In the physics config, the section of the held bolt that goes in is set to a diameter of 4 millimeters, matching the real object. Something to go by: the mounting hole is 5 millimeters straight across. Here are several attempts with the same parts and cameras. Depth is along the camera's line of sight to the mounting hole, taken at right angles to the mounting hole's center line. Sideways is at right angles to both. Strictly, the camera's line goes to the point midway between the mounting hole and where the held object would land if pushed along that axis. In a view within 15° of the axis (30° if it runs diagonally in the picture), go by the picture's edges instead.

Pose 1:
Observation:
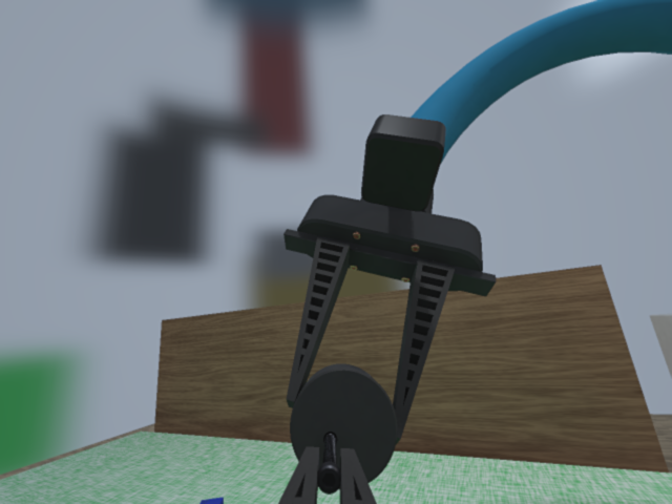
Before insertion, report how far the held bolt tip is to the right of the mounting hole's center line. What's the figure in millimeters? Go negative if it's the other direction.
0.0
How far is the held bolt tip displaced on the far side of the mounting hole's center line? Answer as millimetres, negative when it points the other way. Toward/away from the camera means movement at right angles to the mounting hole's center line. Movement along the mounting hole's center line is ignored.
0.0
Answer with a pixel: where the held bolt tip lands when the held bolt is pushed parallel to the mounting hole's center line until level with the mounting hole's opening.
(330, 439)
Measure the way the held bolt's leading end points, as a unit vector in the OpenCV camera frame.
[0.01, 0.30, 0.95]
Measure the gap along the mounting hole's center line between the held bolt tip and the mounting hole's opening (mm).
0.2 mm

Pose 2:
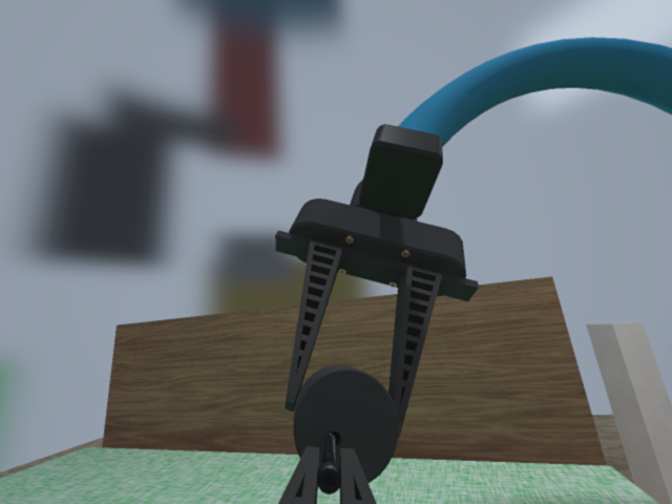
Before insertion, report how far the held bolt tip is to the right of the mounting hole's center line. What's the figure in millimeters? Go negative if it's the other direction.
-1.3
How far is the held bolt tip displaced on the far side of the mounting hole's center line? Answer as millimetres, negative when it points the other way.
-0.7
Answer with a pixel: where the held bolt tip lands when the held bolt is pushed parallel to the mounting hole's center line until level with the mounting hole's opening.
(330, 439)
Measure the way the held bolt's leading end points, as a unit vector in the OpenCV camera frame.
[0.01, 0.30, 0.95]
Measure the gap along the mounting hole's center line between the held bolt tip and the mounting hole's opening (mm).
0.6 mm

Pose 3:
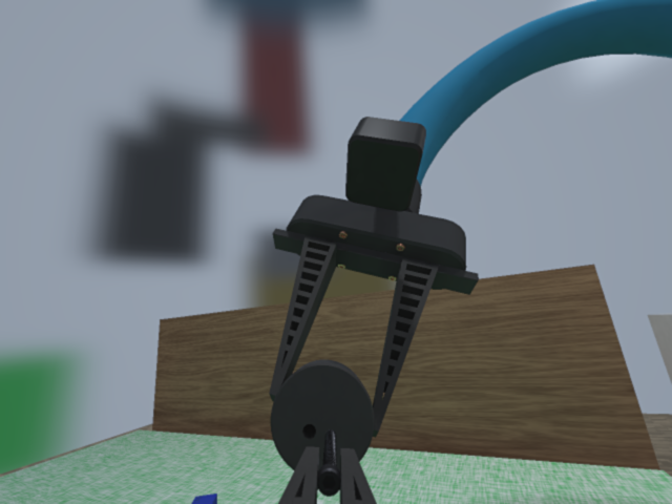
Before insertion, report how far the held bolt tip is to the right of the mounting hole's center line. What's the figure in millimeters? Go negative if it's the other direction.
7.9
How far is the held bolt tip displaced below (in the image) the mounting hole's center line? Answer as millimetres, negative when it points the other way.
0.2
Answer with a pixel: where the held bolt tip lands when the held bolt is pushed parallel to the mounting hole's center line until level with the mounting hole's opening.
(330, 432)
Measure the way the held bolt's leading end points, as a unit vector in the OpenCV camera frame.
[0.01, 0.24, 0.97]
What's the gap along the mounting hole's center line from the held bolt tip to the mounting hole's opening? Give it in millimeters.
Unclear from nearly end-on: roughly 0 to 12 mm. A look from the side would settle it.

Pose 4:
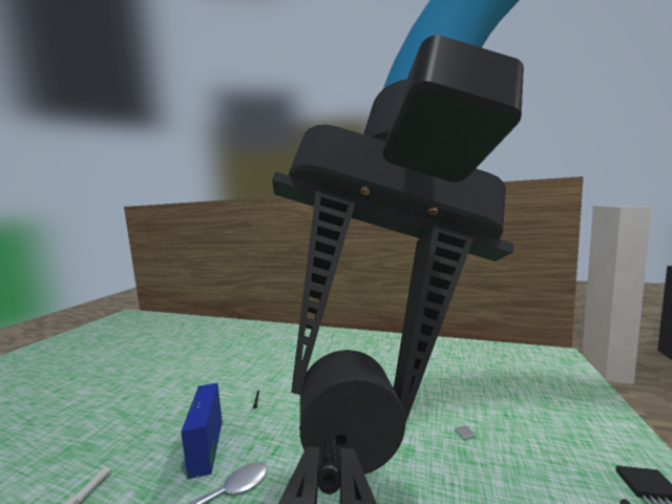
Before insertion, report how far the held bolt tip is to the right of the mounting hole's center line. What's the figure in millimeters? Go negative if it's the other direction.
-3.5
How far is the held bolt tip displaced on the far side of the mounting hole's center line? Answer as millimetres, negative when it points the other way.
-1.9
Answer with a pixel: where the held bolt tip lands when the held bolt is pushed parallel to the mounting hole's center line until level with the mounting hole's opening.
(330, 437)
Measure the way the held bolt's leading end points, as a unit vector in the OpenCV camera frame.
[0.01, 0.30, 0.95]
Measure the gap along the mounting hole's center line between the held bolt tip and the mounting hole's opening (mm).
0.9 mm

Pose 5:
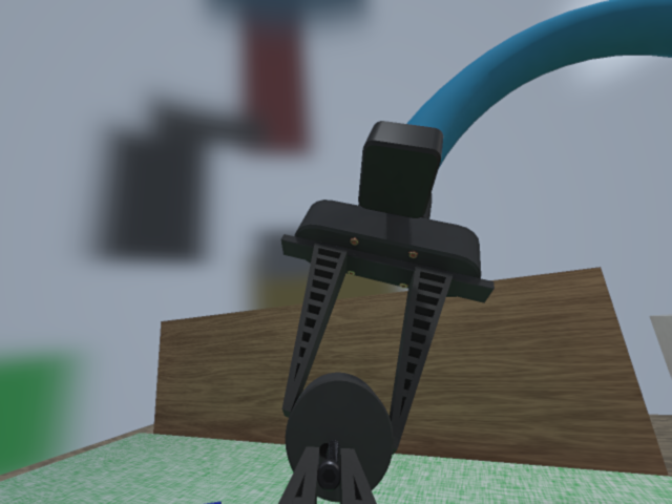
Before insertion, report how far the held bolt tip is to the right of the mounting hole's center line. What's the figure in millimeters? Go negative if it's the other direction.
2.7
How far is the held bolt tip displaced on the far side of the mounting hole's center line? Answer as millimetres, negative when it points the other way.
-1.8
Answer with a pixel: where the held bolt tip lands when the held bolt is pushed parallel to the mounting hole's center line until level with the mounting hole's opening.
(333, 445)
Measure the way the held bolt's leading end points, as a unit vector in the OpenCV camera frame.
[0.05, 0.37, 0.93]
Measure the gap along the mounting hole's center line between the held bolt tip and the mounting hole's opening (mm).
0.3 mm

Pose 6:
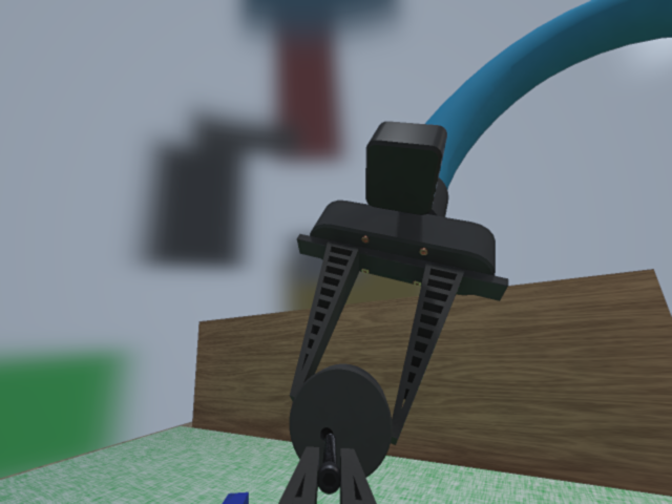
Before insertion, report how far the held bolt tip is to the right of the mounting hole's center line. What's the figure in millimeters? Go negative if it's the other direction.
1.8
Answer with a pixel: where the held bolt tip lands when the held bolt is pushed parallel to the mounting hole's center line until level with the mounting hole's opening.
(331, 435)
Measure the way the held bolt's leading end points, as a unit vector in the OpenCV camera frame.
[0.01, 0.30, 0.95]
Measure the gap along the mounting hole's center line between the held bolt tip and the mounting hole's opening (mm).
4.8 mm

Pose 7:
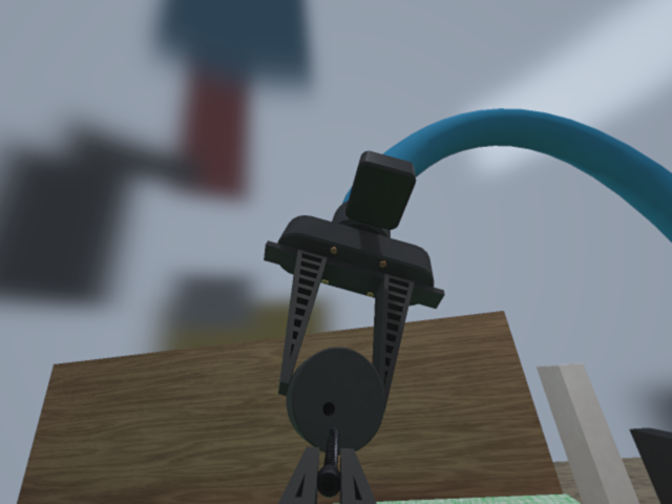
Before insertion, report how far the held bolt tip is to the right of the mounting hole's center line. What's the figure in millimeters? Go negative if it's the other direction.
-0.1
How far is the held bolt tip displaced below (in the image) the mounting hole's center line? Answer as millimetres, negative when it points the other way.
7.4
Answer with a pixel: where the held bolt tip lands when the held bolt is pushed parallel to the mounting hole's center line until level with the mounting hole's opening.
(328, 431)
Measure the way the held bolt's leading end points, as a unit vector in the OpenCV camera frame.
[0.05, 0.21, 0.98]
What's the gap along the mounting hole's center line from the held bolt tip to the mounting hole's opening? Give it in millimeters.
Unclear from nearly end-on: roughly 2 to 17 mm. A look from the side would settle it.

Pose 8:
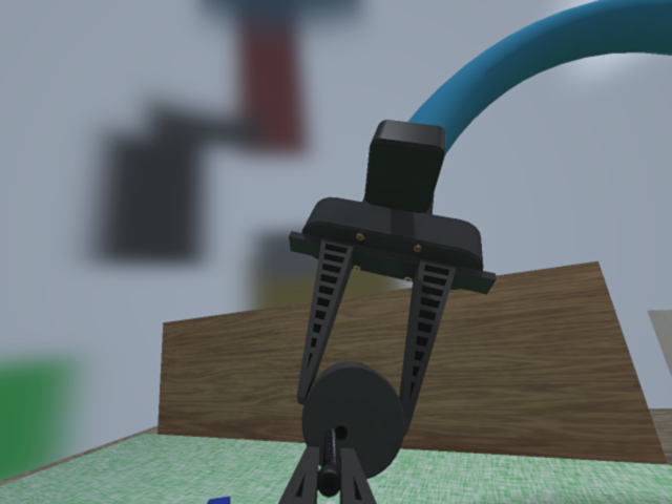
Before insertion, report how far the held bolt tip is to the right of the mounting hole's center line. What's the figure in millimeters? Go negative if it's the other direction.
-3.8
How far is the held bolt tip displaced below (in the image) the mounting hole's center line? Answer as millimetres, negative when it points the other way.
-1.2
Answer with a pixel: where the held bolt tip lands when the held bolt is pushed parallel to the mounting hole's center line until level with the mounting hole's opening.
(330, 429)
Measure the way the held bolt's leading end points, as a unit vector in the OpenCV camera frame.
[0.01, 0.22, 0.98]
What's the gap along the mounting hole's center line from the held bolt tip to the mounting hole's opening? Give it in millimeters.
Unclear from nearly end-on: roughly 0 to 13 mm. A look from the side would settle it.
